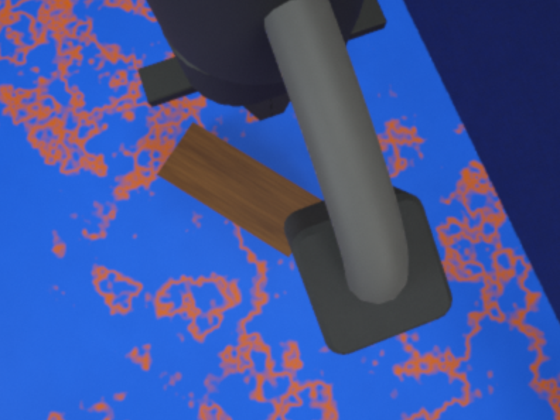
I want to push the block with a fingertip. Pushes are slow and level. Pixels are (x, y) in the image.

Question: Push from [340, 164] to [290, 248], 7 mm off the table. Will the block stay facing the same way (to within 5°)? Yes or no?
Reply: No
